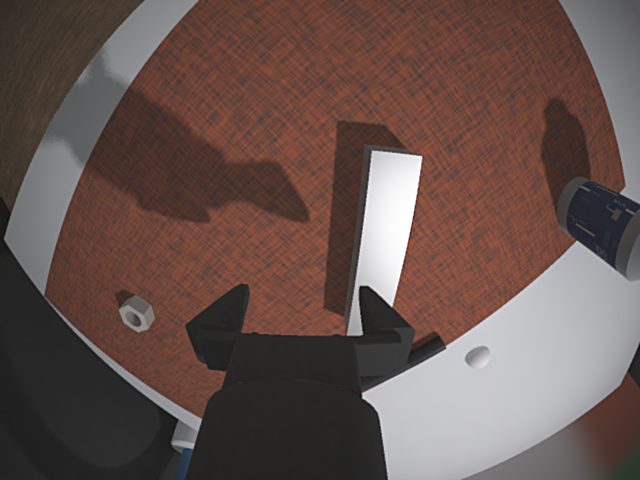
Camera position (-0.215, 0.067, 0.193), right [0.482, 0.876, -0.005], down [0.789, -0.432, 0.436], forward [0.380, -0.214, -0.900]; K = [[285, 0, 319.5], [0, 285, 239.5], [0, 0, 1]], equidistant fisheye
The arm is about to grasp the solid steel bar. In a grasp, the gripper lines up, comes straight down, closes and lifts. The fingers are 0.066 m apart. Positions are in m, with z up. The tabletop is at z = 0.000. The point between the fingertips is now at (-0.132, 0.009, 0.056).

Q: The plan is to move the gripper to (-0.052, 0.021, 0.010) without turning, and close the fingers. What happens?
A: It swings in the fingers, since they grip too far from its center of mass.

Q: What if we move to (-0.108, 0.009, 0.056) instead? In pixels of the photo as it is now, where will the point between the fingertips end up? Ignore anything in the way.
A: (322, 316)

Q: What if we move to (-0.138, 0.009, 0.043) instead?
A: (299, 272)

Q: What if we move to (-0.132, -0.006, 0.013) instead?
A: (289, 264)

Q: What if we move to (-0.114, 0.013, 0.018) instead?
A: (322, 275)

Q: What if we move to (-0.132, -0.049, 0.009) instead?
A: (244, 283)

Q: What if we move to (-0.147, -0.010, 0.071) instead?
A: (257, 300)

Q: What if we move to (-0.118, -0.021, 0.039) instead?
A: (277, 307)
